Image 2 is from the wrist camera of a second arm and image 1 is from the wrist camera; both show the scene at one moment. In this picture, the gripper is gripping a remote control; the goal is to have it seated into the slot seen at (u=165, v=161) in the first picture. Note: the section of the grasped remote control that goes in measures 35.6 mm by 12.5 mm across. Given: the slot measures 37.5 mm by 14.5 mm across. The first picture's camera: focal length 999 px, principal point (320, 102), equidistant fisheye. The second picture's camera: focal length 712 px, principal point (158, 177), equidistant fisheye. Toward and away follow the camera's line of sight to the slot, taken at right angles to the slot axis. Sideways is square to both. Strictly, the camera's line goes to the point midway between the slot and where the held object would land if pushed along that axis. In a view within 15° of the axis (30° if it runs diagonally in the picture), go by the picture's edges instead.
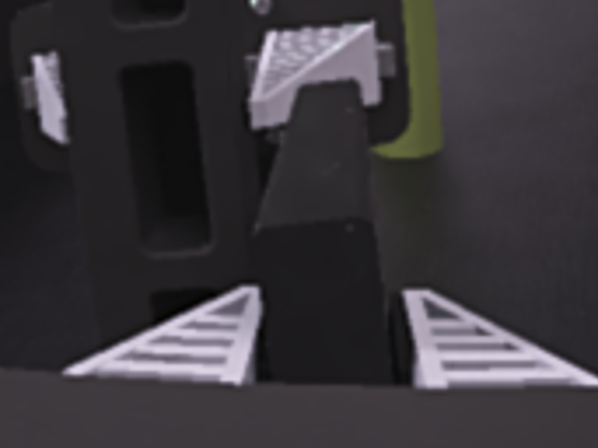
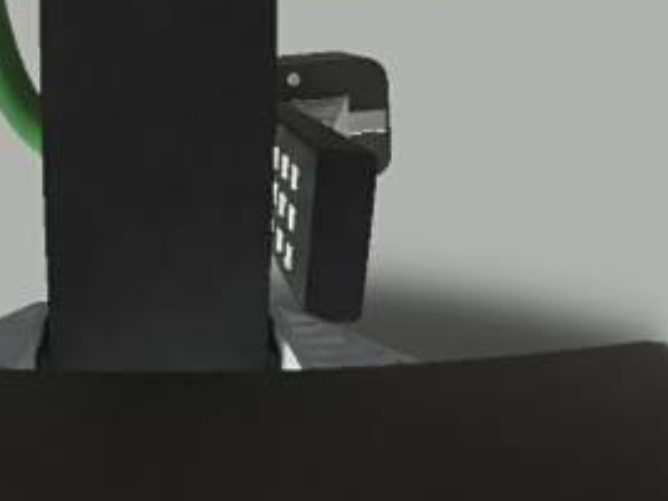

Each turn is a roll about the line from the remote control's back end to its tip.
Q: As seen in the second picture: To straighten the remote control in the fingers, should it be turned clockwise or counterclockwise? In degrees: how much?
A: Counterclockwise, 8°
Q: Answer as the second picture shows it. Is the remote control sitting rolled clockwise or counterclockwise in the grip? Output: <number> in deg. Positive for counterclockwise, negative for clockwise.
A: -8
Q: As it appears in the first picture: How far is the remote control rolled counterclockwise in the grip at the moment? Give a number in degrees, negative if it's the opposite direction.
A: +8
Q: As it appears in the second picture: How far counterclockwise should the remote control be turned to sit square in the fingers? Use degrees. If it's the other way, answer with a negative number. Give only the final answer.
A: +8
